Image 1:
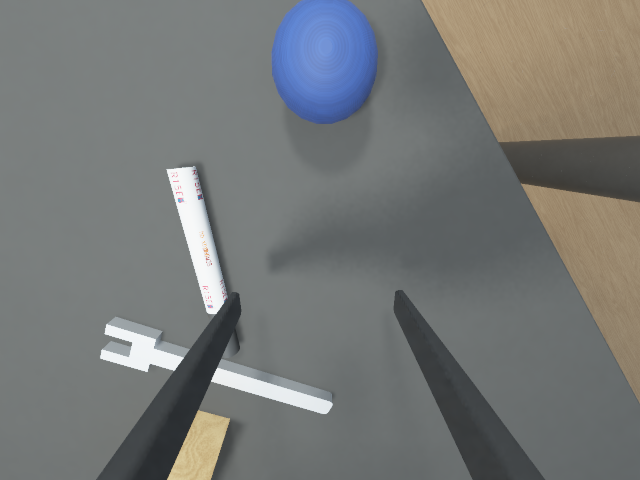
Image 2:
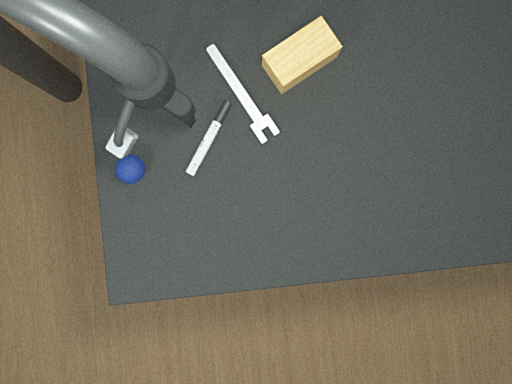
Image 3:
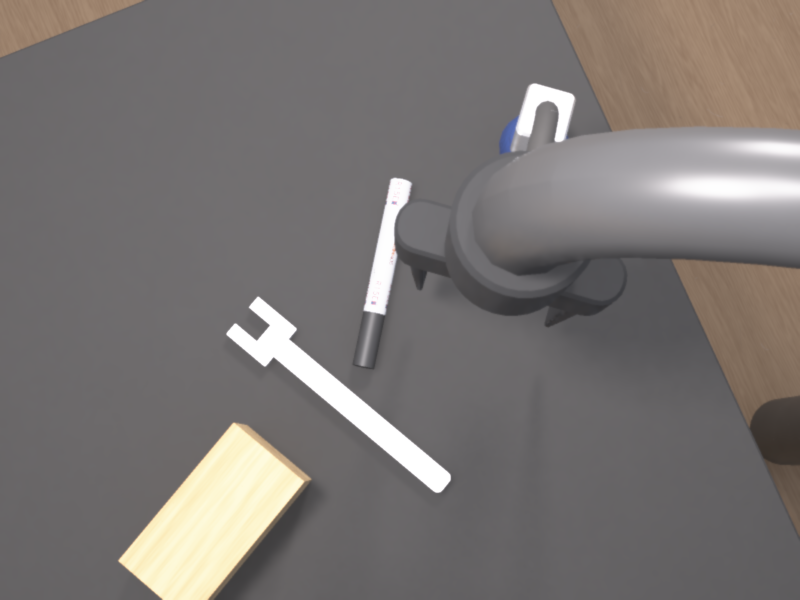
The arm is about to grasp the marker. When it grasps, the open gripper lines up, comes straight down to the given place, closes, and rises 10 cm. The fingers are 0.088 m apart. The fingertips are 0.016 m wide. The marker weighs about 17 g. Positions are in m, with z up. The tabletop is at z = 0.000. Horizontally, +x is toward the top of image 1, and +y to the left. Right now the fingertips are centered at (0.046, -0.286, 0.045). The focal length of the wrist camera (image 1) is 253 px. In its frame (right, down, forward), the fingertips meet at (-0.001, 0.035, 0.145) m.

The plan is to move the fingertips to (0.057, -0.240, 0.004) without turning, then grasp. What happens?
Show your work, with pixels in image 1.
Open fingertips: (190, 257) and (315, 255)
Their height above the table: 0.004 m
Way in: clear.
The fingers overlap it by 0.012 m from their tips.
Width at the pads: 0.018 m
Once gripped, the pads press on it head-on.
Weight: about 17 g
Center of mass: (208, 271), 0.009 m horizontally from the middle of where it's gripped
The pads can hold that.
Answer: It's held firmly, and lifts cleanly.

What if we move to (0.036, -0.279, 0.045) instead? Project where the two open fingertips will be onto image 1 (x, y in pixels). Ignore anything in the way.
(231, 317) and (381, 315)

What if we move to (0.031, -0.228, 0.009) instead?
(175, 293) and (298, 291)
